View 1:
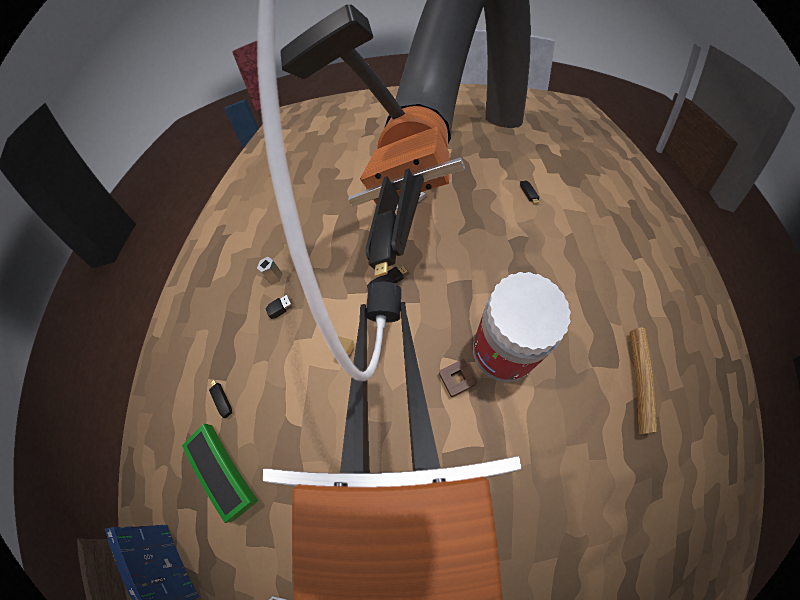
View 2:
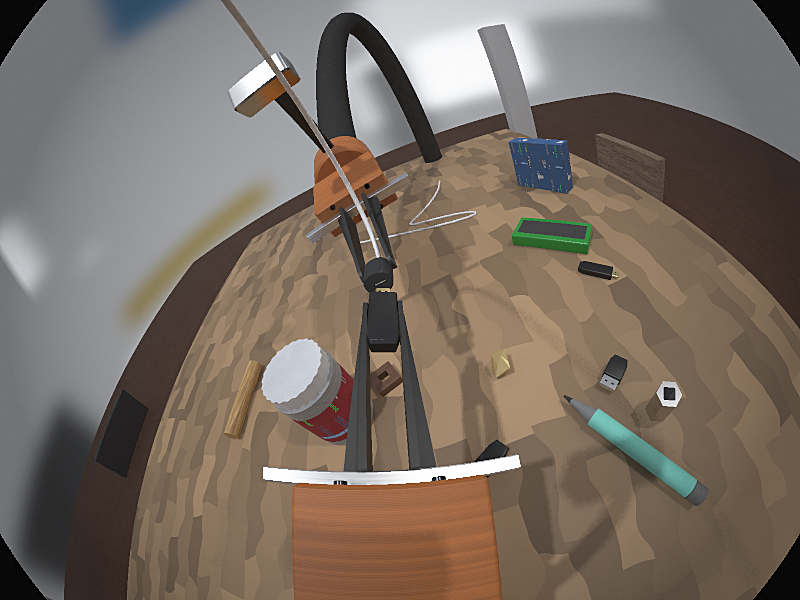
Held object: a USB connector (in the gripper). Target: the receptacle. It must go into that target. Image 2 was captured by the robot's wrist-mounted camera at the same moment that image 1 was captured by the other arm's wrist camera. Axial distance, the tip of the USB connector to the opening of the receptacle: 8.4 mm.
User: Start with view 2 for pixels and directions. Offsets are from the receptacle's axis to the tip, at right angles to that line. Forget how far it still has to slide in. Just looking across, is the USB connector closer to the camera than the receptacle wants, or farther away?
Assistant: closer
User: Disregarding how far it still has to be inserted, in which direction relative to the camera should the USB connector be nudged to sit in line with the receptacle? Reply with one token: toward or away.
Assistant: away
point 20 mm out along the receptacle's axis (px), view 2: [380, 304]
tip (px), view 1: [380, 274]
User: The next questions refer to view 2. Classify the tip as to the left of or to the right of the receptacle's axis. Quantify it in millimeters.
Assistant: right, 1 mm
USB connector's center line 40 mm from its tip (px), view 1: [385, 220]
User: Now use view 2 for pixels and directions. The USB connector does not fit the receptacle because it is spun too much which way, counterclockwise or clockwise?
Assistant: clockwise
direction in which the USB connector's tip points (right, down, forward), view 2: [-0.05, -0.60, 0.80]
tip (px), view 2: [383, 289]
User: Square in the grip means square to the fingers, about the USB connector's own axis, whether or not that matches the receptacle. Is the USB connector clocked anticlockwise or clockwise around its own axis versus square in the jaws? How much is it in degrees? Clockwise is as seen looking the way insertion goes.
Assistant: clockwise, 4°
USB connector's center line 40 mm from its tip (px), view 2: [383, 340]
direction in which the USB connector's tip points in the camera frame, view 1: [-0.05, 0.90, -0.43]
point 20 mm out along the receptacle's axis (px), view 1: [385, 258]
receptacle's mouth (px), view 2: [380, 283]
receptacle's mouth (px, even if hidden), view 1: [383, 288]
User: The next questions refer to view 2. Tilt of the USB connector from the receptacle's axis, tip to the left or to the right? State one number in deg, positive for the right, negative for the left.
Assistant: 0
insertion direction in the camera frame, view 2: [-0.06, -0.60, 0.80]
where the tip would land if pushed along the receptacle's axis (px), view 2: [382, 281]
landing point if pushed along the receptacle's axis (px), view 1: [379, 288]
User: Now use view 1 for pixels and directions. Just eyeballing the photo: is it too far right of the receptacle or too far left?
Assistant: It's too far left.
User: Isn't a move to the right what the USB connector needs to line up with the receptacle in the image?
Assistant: Yes
